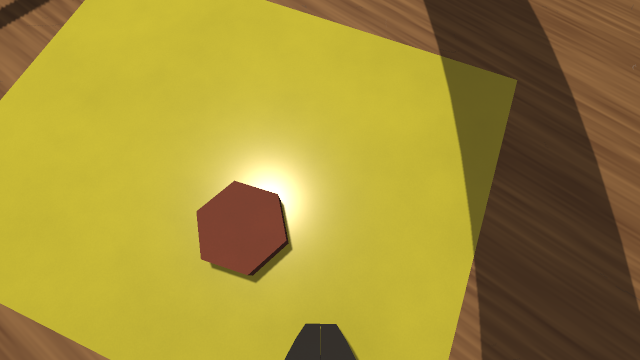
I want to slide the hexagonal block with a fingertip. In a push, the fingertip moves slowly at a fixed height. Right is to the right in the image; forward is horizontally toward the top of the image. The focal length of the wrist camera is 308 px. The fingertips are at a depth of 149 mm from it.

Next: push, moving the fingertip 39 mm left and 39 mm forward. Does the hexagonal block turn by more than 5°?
Yes

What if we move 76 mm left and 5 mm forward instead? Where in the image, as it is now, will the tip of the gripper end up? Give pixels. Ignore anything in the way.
(164, 323)

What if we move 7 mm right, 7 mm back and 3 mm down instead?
(334, 350)

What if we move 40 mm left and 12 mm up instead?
(232, 339)
